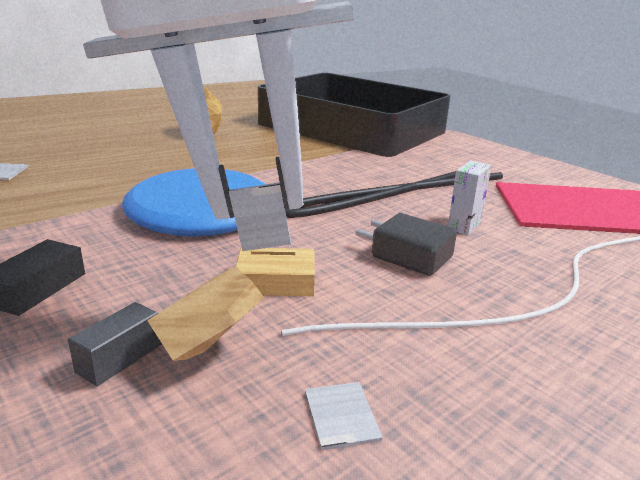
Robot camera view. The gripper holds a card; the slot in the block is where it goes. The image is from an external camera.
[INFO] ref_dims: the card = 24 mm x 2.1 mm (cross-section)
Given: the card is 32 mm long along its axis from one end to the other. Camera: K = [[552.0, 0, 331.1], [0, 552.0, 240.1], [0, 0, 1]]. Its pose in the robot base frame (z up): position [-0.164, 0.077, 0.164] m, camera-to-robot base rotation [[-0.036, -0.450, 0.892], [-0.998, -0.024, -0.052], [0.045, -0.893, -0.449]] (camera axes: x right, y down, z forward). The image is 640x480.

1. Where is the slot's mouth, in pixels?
(273, 253)

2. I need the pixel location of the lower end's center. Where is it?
(266, 247)

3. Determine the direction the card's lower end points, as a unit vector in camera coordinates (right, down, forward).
[0.13, 0.88, 0.45]

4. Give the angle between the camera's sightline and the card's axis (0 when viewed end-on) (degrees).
64

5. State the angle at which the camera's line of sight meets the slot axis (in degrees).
62

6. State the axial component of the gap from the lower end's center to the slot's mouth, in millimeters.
23.9

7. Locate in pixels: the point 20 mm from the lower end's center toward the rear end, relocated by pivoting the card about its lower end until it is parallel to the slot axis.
(266, 209)

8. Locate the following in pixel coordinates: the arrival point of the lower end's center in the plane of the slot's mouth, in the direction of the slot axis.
(267, 288)

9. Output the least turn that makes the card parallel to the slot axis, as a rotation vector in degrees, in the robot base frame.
[10, 0, 0]

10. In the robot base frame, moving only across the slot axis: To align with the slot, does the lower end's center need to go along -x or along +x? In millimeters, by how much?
38.5 mm +x

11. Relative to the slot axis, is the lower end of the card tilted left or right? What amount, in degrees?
10° right

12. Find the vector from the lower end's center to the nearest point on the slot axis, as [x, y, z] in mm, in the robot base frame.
[38.5, -0.7, 0.0]

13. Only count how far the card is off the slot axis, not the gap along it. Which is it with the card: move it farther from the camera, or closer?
Move it farther from the camera, 38.4 mm.

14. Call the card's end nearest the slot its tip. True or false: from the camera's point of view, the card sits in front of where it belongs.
True
